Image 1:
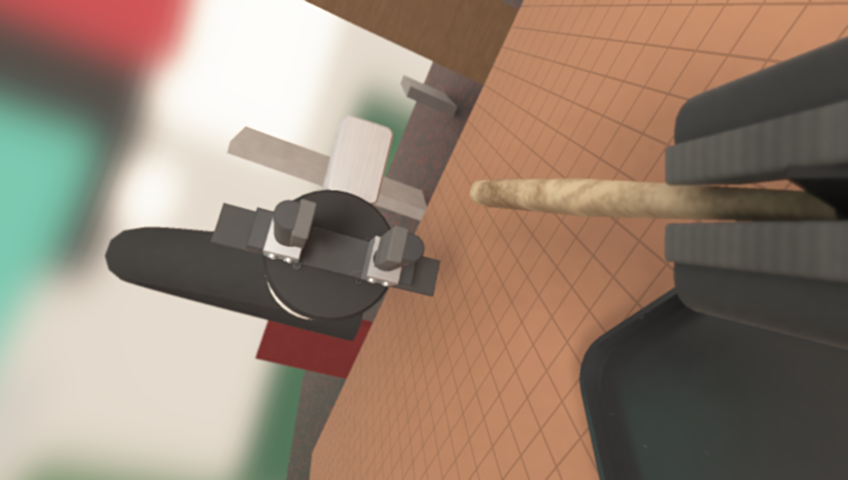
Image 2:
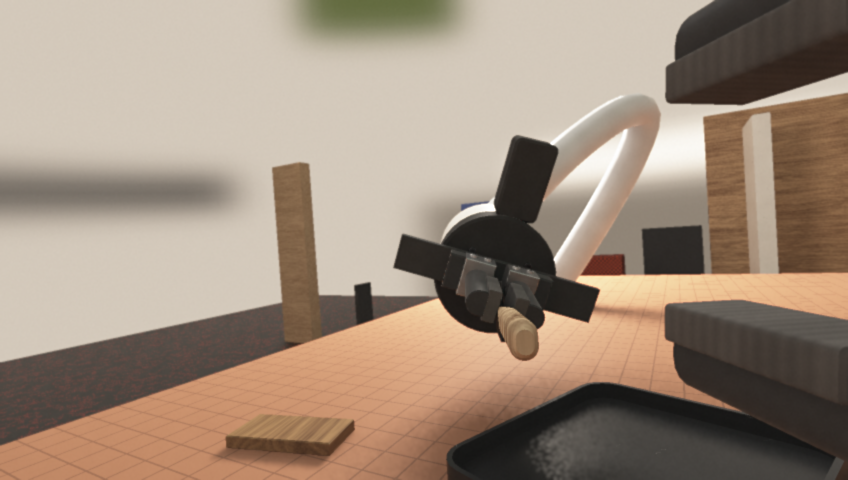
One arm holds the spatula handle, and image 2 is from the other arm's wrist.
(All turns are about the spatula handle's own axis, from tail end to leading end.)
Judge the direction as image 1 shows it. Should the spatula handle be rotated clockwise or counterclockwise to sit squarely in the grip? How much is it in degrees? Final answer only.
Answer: counterclockwise, 19.1 degrees
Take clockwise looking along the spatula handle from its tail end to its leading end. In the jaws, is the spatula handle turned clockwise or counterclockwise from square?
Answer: clockwise
